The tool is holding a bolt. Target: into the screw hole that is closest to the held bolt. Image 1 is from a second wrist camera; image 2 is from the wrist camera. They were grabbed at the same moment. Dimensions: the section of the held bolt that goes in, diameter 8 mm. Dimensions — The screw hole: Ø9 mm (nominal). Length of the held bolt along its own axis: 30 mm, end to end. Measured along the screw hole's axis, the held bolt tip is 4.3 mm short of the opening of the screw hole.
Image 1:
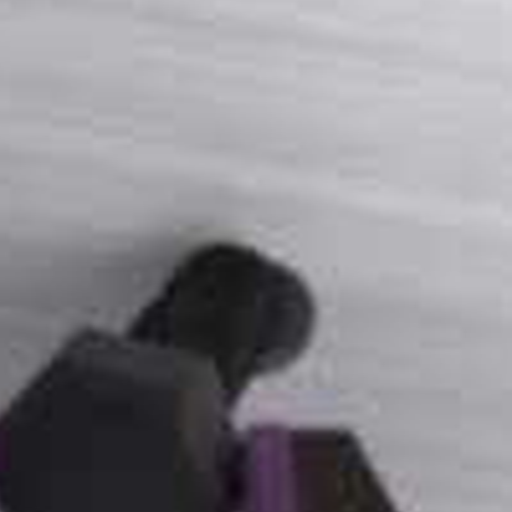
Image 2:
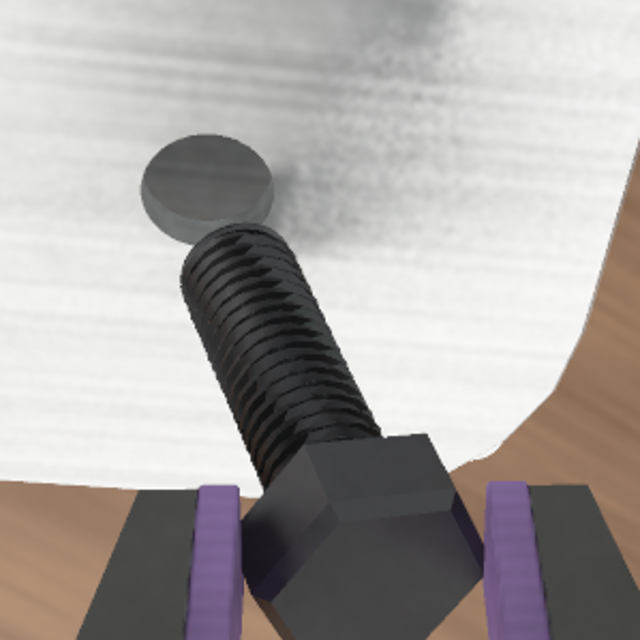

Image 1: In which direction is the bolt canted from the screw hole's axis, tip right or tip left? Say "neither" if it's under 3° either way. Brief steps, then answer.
Tip at (230, 295)
30 mm back along its center line: (99, 486)
If it were straight, that would be at (243, 506)
The difference has a component of 142.9 px left
At about 19.67 px/mm, that's 142.9 / 19.67 = 7.3 mm
Its tail end leans asin(7.3 / 30) = 14° that way, so its tip points right
Final answer: right

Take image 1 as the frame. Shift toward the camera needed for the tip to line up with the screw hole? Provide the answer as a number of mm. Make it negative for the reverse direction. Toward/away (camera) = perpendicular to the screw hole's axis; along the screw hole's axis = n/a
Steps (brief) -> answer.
Image 1: tip at (230, 295), screw hole at (252, 318)
Image 2: tip at (235, 269), screw hole at (207, 192)
Let g be the gap along the axis, d the offset away from image 1's camera, and s the offset to the right in image 1
s ≈ -1.3 mm
In image 1 it looks -1.6 mm out along the axis: 0.37 g + 0.93 d + 0.01 s = -1.6
In image 2 it looks 5.1 mm out along the axis: 0.55 g - 0.82 d + 0.13 s = 5.1
Solving: g = 4.4 mm, d = -3.5 mm
Final answer: -3.5

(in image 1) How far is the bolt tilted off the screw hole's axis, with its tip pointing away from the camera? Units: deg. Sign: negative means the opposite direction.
3
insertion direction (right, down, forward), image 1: [0.11, -0.36, 0.93]
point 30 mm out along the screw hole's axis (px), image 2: (210, 499)
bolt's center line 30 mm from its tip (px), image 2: (377, 584)
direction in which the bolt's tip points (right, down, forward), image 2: [-0.30, -0.66, 0.69]
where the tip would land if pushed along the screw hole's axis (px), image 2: (234, 231)
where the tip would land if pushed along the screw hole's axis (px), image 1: (229, 272)
